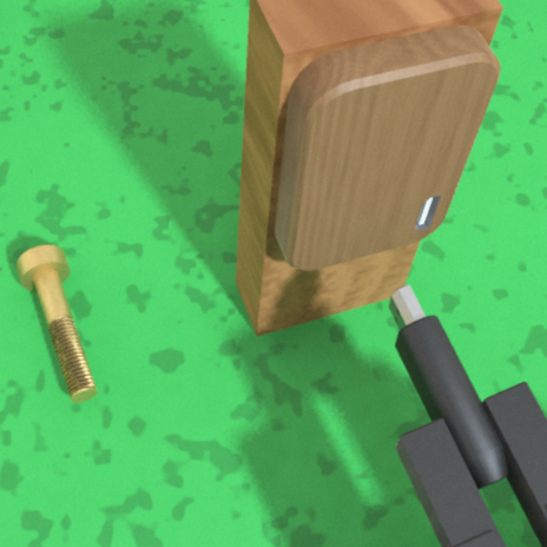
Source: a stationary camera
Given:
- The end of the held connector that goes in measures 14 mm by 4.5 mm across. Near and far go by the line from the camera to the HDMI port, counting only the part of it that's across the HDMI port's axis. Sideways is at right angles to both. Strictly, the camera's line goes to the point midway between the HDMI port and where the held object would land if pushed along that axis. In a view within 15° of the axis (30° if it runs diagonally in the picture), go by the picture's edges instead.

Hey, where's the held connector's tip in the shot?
(397, 296)
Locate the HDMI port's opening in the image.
(426, 214)
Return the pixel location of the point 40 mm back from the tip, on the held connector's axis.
(477, 454)
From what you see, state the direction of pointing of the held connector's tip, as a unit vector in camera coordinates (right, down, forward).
[-0.38, -0.85, 0.37]
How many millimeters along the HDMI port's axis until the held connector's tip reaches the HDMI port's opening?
20.7 mm
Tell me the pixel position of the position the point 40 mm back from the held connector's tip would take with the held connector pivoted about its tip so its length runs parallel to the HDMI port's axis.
(474, 449)
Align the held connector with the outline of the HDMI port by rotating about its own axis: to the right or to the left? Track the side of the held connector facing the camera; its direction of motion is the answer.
right
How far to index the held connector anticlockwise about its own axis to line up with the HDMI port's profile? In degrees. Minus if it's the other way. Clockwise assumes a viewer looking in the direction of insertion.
-11
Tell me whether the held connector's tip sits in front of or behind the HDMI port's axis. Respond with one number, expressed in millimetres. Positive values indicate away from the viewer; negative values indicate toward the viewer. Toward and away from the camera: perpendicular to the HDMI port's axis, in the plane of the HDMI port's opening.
-8.4
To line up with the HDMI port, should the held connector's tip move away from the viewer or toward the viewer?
away
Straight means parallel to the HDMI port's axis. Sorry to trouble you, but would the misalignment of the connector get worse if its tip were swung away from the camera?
No
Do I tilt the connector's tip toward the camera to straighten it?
No.
